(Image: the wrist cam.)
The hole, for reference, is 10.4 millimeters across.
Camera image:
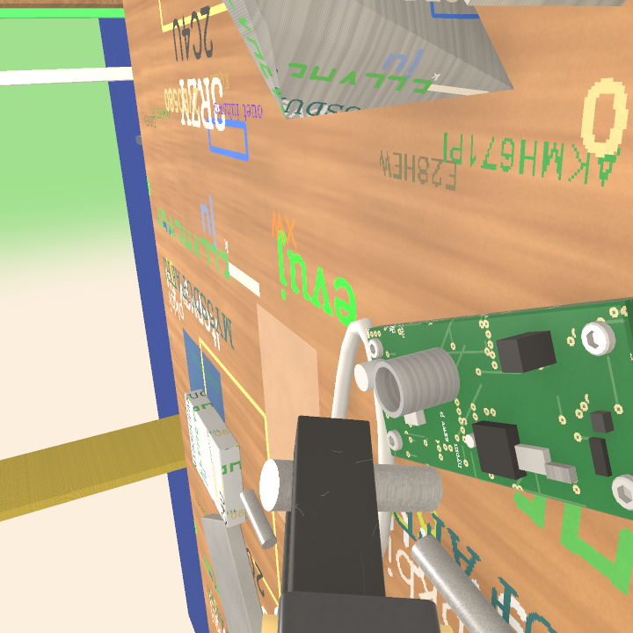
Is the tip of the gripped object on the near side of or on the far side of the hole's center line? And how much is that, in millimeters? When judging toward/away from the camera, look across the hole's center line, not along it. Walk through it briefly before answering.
Leading end at (428, 488), hole at (387, 389)
Gap along the axis ≈ 6.4 mm
Pushed straight in, it lands at (456, 479)
Its miss has a component of 35.9 px to the near side
Scale that way ≈ 2.36 px/mm
Offset = 35.9 / 2.36 = 15.2 mm
So: Near side, 15.2 mm

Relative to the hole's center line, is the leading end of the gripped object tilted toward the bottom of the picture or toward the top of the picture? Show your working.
Leading end at (428, 488)
30 mm back along its center line: (285, 485)
If it were straight, that would be at (284, 541)
The difference has a component of 54.1 px toward the top of the picture
At about 6.05 px/mm, that's 54.1 / 6.05 = 8.9 mm
Its tail end leans asin(8.9 / 30) = 17° that way, so its leading end points toward the bottom of the picture
So: Down

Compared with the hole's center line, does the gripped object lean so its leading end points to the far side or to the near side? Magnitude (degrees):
Far side, 8°

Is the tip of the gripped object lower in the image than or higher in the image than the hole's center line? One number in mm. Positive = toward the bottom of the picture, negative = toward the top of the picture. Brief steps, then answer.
Leading end at (428, 488), hole at (387, 389)
Gap along the axis ≈ 6.4 mm
Pushed straight in, it lands at (456, 479)
Its miss has a component of 105.4 px toward the bottom of the picture
Scale that way ≈ 4.89 px/mm
Offset = 105.4 / 4.89 = 21.6 mm
So: 21.6
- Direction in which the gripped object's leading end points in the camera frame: [0.89, 0.14, 0.43]
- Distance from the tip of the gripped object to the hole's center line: 26.4 mm
